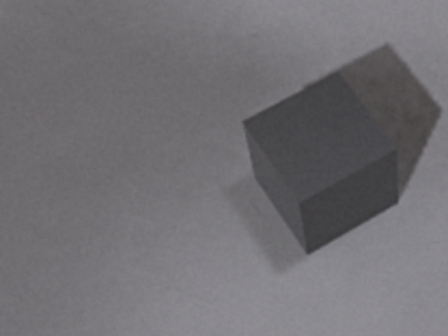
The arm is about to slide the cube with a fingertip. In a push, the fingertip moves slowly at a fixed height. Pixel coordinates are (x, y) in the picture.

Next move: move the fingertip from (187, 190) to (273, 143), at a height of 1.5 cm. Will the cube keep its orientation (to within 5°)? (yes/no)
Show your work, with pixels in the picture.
In the picture, it goes mostly right.
The center of mass is at (322, 163).
The push's line passes above the center of mass.
Pushing right, above the center of mass, turns it clockwise.
Answer: no
